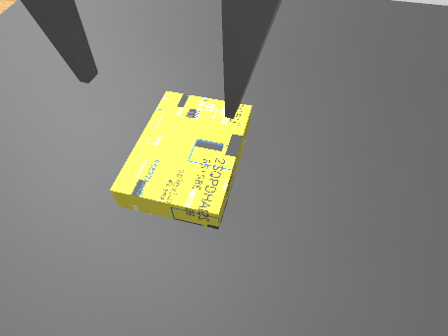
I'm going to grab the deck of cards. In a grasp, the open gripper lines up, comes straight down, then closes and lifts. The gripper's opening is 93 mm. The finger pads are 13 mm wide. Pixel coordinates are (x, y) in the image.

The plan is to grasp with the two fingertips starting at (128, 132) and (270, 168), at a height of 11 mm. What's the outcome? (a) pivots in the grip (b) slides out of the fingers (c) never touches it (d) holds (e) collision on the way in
d
